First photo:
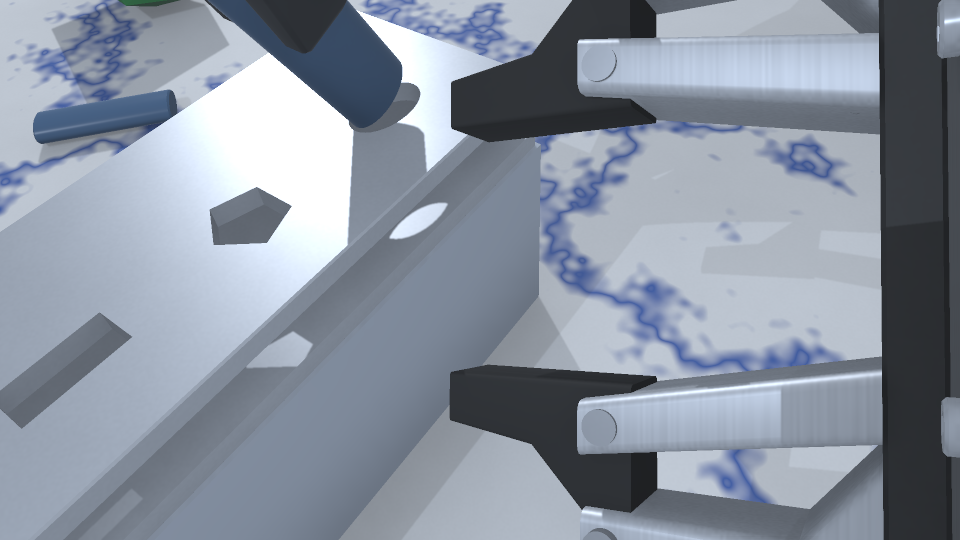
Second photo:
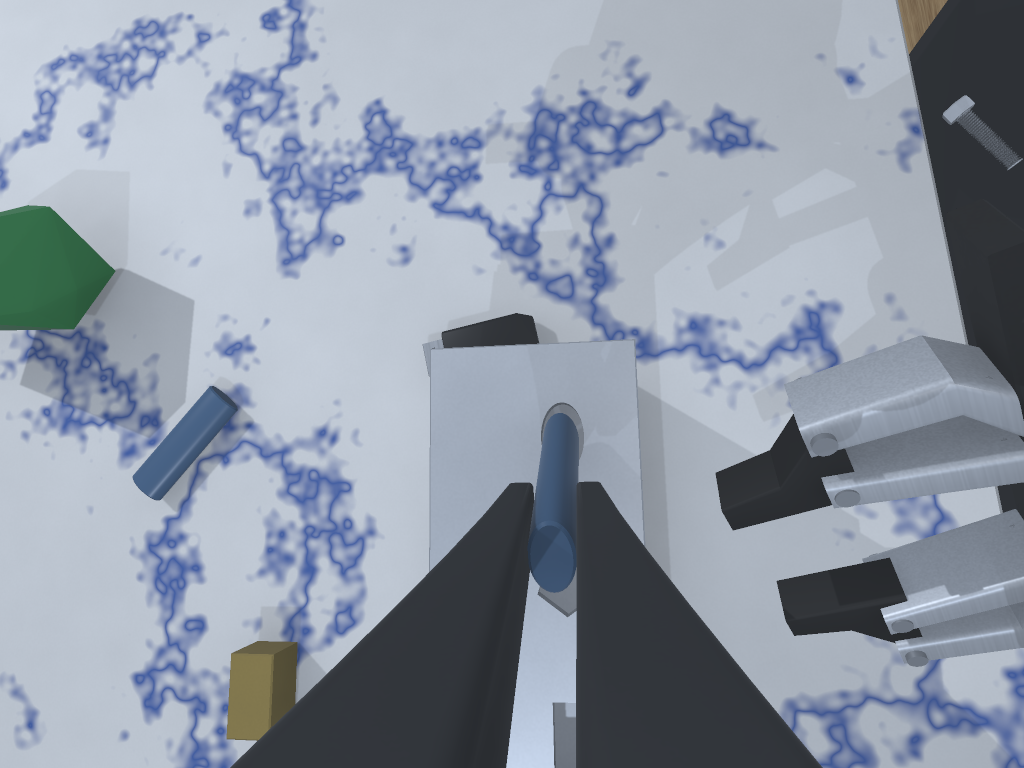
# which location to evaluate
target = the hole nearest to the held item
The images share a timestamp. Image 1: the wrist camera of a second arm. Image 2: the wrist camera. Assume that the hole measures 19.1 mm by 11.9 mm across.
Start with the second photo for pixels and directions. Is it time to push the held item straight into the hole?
Not yet. Tilt the held item's tail end 29.9° up in the image, pivoting on its tip. Shift the held item 1.2 mm up in the image. Then slide it straight in.
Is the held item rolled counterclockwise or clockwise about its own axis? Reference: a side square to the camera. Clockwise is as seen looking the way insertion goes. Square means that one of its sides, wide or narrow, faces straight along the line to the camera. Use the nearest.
Counterclockwise
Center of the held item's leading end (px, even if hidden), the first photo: (377, 93)
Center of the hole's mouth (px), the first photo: (384, 106)
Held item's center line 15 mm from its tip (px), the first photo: (340, 57)
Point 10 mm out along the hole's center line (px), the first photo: (377, 66)
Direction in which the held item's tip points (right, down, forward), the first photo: [0.33, 0.24, 0.91]
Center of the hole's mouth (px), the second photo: (562, 436)
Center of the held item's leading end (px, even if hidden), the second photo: (561, 440)
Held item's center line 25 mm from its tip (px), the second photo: (557, 488)
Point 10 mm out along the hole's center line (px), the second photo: (559, 434)
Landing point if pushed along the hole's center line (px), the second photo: (562, 441)
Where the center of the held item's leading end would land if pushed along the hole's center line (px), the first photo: (380, 109)
